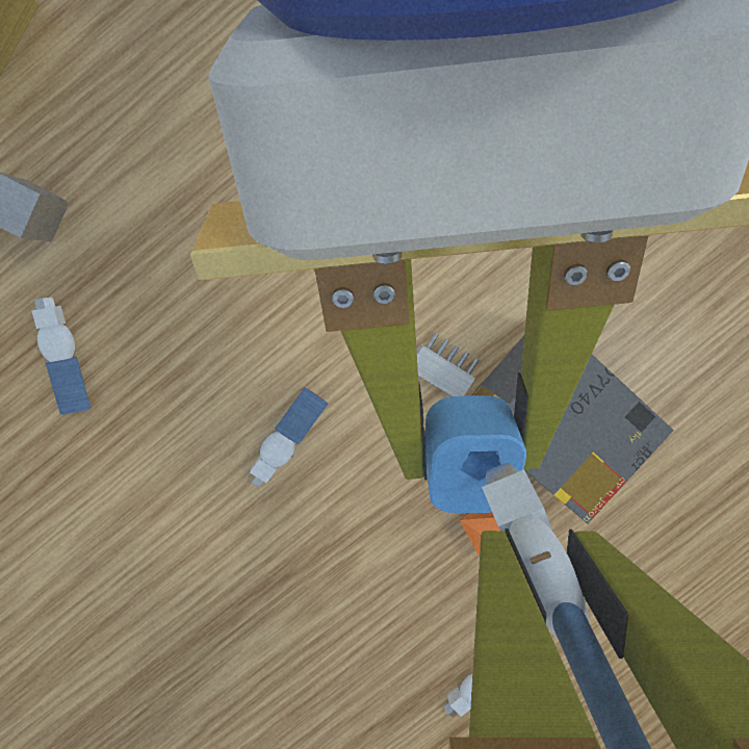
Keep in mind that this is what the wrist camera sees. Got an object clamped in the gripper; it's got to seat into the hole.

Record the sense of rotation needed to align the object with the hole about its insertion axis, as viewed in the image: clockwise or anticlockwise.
clockwise
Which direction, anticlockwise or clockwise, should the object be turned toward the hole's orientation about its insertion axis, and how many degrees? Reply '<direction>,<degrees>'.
clockwise,24
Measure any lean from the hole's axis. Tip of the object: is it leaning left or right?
Left.
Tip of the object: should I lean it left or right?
Right.
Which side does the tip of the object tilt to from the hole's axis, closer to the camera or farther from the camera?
Closer
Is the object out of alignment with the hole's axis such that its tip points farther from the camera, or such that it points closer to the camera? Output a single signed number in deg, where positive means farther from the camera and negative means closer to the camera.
-5
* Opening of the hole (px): (481, 465)
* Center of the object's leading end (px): (500, 475)
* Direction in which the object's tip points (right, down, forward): [-0.17, -0.59, 0.79]
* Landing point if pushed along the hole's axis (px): (497, 463)
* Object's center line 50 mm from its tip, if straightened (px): (566, 691)
